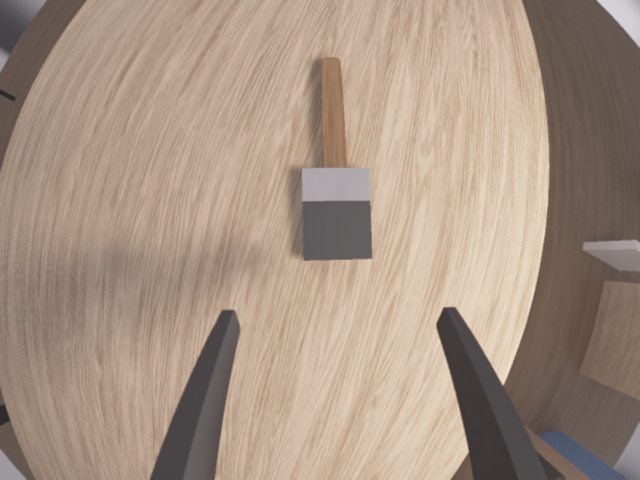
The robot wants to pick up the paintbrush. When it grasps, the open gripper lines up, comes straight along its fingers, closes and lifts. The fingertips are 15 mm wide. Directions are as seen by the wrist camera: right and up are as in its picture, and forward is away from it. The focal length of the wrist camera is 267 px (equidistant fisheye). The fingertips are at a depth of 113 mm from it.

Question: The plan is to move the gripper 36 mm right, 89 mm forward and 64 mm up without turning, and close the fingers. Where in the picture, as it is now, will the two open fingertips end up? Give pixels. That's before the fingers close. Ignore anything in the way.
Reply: (318, 202) and (432, 204)

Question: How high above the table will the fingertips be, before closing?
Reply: 11 mm

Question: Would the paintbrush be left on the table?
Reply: Yes.

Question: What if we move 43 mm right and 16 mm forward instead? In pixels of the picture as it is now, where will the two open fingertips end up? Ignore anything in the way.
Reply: (331, 311) and (491, 301)

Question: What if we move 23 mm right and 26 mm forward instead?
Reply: (293, 306) and (455, 300)

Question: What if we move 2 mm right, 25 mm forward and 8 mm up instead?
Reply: (255, 291) and (425, 289)

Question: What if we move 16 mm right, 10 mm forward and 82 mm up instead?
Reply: (276, 143) and (456, 151)
